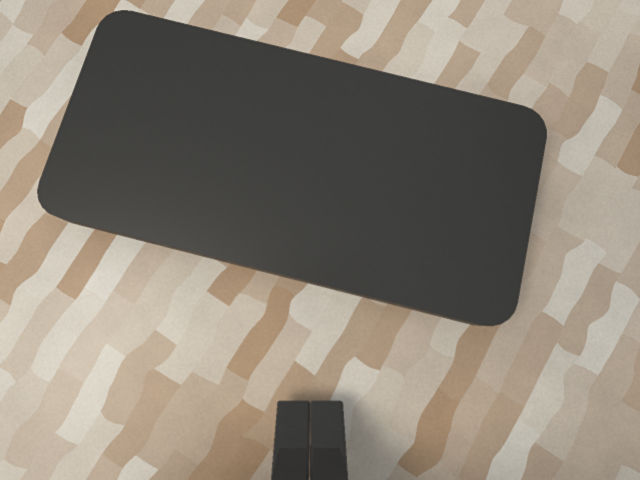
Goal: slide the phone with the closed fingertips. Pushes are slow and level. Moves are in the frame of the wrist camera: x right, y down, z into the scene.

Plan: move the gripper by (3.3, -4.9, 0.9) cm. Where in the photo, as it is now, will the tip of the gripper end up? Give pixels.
(412, 245)

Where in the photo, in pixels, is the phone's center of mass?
(298, 164)

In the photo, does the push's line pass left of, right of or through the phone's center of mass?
Right of it

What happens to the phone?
It slides, and turns counterclockwise by about 15° (seen from above).

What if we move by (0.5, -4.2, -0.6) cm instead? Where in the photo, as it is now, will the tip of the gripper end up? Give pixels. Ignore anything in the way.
(328, 268)

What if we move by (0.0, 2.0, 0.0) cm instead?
(310, 473)

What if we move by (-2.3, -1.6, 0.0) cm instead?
(234, 355)
